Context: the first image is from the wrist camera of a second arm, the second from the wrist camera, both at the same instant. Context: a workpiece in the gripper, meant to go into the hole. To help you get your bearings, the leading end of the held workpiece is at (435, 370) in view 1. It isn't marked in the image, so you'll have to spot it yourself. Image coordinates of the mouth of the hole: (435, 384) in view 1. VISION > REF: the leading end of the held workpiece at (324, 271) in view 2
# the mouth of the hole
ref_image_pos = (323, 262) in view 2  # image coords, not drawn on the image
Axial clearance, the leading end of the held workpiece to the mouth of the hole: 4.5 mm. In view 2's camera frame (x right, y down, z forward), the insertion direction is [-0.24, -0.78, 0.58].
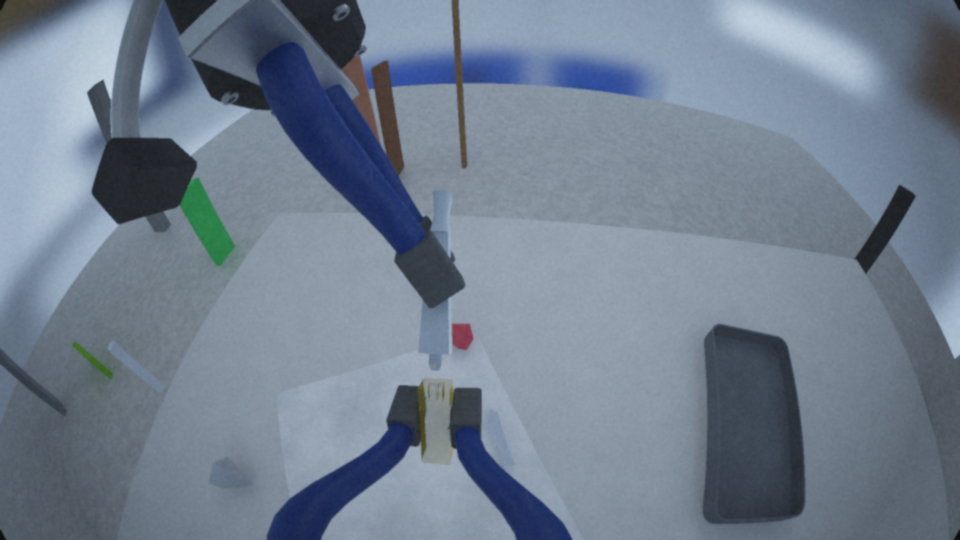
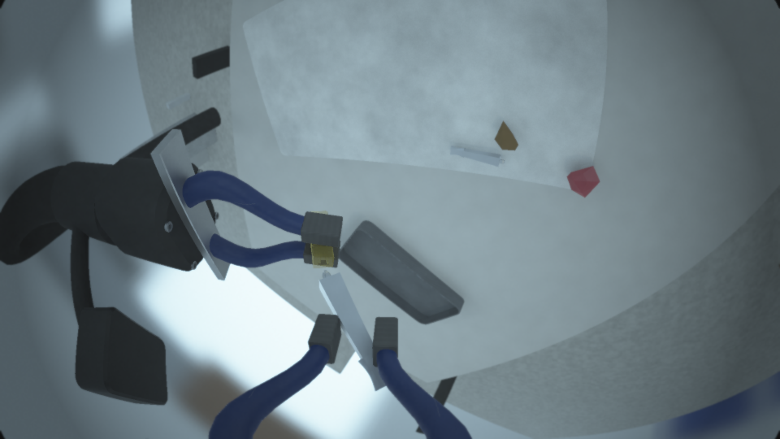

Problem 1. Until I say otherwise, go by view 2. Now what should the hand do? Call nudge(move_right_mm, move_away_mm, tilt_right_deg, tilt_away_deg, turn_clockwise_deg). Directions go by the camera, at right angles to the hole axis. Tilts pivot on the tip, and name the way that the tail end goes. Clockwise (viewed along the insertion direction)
nudge(-0.1, 0.1, -16, -1, 3)
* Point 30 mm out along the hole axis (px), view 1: (435, 286)
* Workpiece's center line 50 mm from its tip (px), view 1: (441, 213)
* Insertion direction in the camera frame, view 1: [-0.02, 1.00, 0.06]
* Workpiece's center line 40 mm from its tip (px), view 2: (366, 351)
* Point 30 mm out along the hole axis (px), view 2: (333, 325)
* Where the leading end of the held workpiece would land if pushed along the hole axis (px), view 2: (323, 262)
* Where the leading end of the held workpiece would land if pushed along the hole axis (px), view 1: (435, 383)
